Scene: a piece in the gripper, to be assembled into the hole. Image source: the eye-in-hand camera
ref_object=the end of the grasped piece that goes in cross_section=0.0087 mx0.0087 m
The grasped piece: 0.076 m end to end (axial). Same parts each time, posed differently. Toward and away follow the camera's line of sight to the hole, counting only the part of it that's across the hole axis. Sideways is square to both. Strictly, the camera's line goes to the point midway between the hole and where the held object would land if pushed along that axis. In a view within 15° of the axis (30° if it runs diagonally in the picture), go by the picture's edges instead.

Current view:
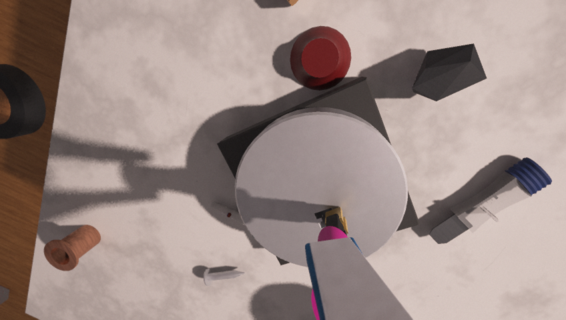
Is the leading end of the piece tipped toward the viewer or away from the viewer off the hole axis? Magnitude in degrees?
away, 8.8°

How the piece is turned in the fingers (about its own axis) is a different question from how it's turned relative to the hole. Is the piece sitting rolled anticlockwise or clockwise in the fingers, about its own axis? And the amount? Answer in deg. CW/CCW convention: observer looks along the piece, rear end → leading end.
anticlockwise, 18.3°

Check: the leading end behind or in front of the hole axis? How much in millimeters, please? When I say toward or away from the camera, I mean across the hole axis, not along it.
in front, 1.7 mm
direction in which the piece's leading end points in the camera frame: [0.17, -0.16, 0.97]

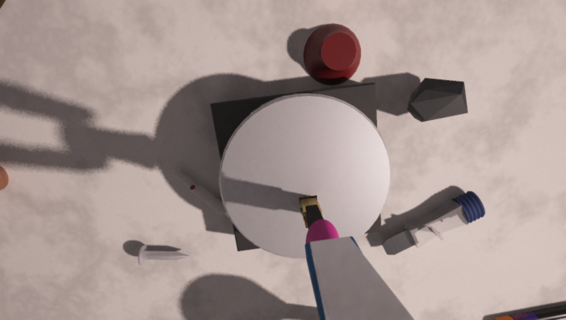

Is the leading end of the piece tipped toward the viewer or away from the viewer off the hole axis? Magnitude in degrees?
0.0°

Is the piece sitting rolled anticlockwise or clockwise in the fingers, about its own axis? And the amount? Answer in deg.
0.0°

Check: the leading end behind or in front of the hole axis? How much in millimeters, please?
0.0 mm
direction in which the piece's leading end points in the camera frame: [-0.05, -0.24, 0.97]

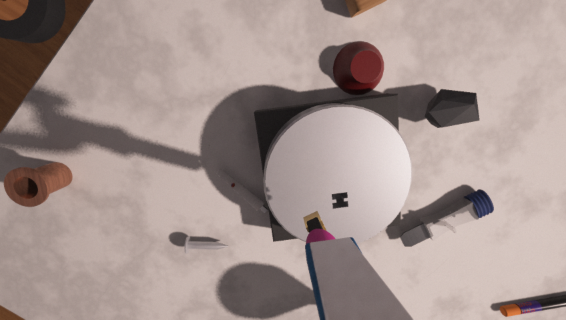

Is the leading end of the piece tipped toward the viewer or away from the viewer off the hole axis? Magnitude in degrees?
away, 6.8°

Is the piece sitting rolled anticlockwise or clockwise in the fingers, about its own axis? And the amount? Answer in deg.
anticlockwise, 18.4°
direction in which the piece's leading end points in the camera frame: [-0.01, -0.12, 0.99]

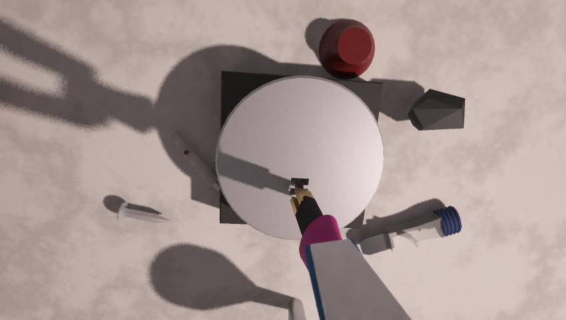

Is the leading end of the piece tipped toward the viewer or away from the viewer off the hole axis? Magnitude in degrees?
toward, 5.7°

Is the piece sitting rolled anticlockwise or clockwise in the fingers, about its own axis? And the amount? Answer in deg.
clockwise, 28.4°

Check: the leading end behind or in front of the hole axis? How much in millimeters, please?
behind, 2.7 mm
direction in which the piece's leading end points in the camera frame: [-0.12, -0.32, 0.94]

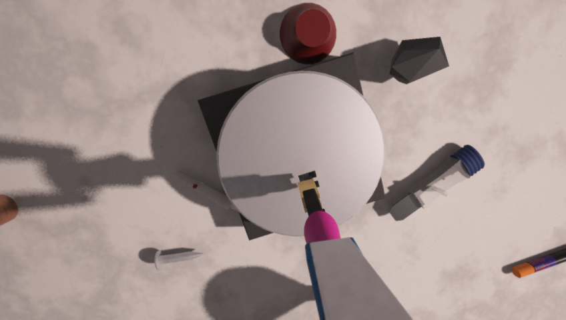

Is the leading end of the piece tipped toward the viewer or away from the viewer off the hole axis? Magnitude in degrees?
toward, 8.0°

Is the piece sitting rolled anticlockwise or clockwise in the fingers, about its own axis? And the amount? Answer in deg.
anticlockwise, 7.2°
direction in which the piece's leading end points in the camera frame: [-0.07, -0.38, 0.92]

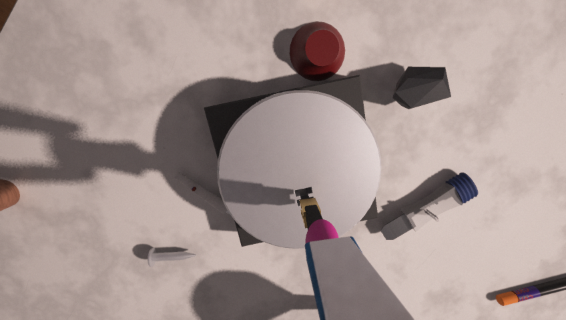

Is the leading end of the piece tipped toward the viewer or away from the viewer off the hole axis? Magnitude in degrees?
0.0°

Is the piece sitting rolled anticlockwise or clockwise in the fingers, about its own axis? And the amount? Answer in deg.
0.0°

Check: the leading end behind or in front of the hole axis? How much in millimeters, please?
behind, 2.1 mm
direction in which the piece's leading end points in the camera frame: [-0.06, -0.24, 0.97]

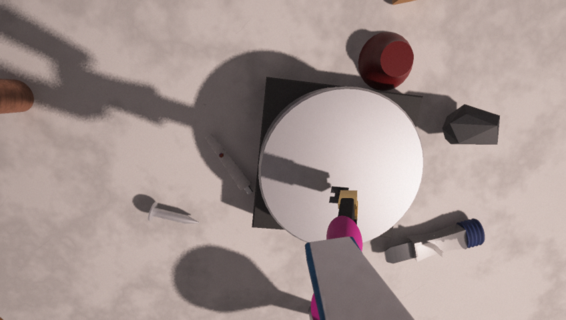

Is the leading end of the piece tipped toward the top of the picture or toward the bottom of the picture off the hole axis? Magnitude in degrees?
up, 4.8°

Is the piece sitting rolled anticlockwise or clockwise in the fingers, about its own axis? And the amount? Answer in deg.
clockwise, 0.5°

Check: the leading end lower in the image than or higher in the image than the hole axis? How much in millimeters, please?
higher, 2.5 mm
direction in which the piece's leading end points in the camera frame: [0.27, -0.31, 0.91]
